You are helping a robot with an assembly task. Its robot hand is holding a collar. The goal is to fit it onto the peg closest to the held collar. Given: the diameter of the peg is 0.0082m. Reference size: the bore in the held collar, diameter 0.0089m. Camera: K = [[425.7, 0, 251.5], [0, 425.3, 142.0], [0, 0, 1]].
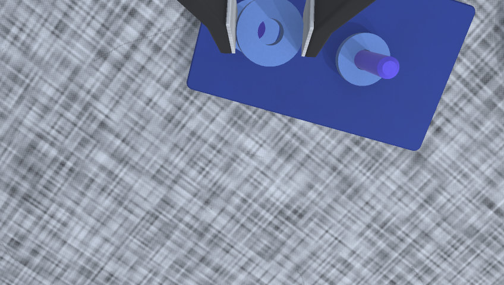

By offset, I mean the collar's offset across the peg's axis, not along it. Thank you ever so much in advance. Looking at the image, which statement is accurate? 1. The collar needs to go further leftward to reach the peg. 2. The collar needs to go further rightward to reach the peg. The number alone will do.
1
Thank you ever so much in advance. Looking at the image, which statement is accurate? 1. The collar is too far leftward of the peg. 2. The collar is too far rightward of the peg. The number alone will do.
2
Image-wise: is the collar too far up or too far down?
Too far down
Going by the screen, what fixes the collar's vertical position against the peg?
Bring it higher
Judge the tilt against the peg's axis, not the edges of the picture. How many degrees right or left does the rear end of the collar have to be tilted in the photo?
7.1° left.
